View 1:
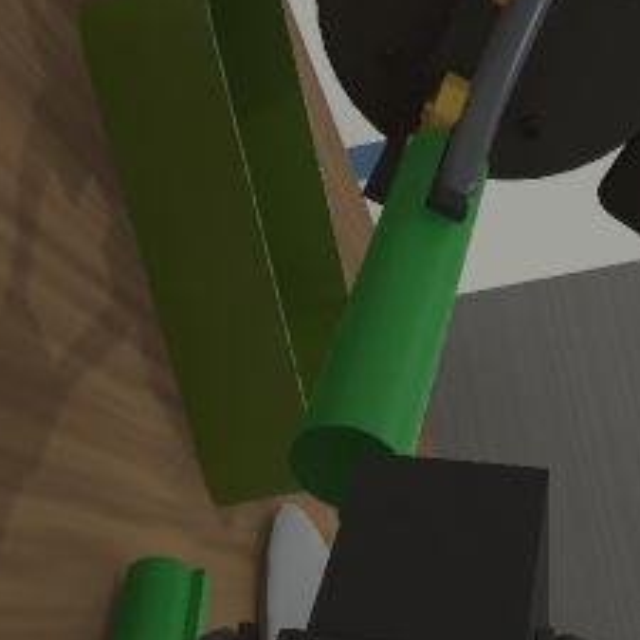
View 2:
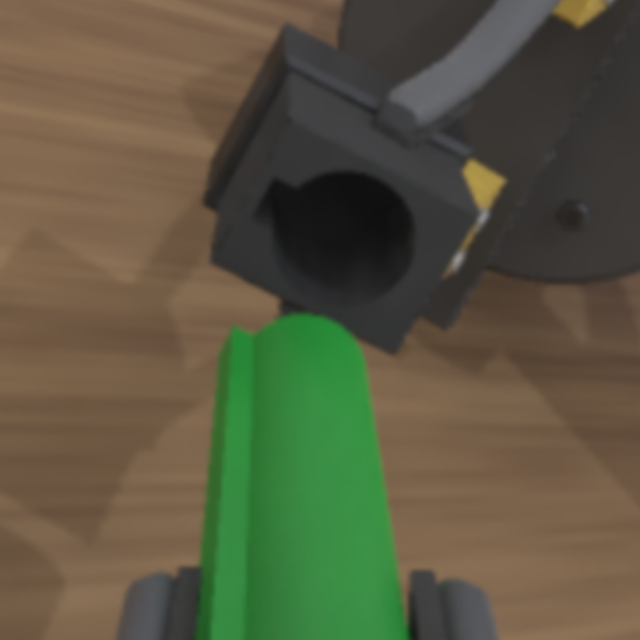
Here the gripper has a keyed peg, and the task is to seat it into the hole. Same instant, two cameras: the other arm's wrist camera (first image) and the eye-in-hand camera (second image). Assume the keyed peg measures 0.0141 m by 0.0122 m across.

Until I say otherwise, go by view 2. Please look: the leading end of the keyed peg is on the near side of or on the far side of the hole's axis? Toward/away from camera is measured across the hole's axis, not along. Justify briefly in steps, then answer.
View 2: tip at (302, 374), hole at (343, 239)
View 1: tip at (346, 469), hole at (460, 536)
Let g be the gap along the axis, d the offset away from view 2's camera, and s the offset to the right in view 2
s ≈ -4.8 mm
In view 2 it looks 12.2 mm out along the axis: 0.31 g + 0.95 d + 0.05 s = 12.2
In view 1 it looks 3.8 mm out along the axis: 0.75 g + 0.24 d + 0.62 s = 3.8
Solving: g = 5.4 mm, d = 11.3 mm
Answer: far side
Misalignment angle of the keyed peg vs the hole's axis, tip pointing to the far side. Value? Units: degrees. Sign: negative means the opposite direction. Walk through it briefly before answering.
If it were straight, the keyed peg would be seen about 24° from end-on
It's seen about 24° from end-on
Its rear end leans 24 - 24 = 0°
Answer: 0
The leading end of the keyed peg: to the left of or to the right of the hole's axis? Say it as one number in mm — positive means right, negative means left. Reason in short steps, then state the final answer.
Tip at (302, 374), hole at (343, 239)
Gap along the axis ≈ 5.3 mm
Pushed straight in, it lands at (301, 352)
Its miss has a component of 48.9 px left
Scale that way ≈ 10.29 px/mm
Offset = 48.9 / 10.29 = 4.8 mm
Answer: -4.8
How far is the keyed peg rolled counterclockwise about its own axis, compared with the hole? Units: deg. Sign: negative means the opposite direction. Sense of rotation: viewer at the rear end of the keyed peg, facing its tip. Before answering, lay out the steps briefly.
Across its tip, its midline runs from (235, 343) to (368, 404)
Matched to the hole, that would run from (236, 341) to (367, 406)
So it's rolled about 2° counterclockwise
Answer: 2
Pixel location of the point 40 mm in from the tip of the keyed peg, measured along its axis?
(314, 614)
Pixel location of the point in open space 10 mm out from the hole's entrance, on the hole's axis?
(347, 274)
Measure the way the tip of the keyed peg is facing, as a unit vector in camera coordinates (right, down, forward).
[0.06, -0.29, 0.95]
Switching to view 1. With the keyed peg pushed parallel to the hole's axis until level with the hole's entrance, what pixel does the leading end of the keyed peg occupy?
(334, 508)
